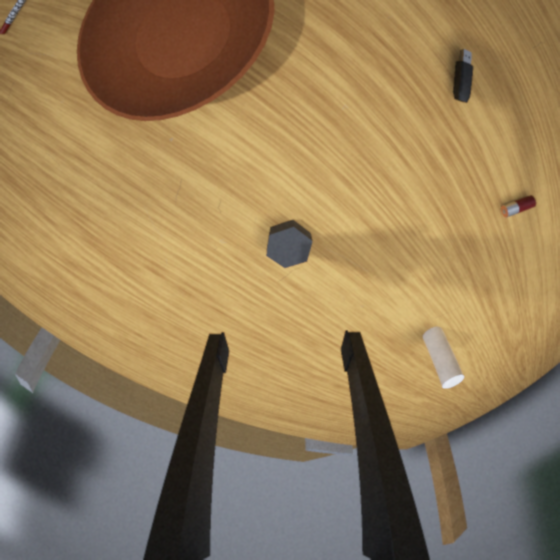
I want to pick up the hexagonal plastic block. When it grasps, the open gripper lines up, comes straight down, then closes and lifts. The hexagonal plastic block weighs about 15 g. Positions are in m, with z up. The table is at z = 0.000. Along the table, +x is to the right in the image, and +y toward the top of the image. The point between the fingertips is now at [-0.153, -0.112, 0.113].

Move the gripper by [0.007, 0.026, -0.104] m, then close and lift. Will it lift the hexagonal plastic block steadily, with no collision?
No.
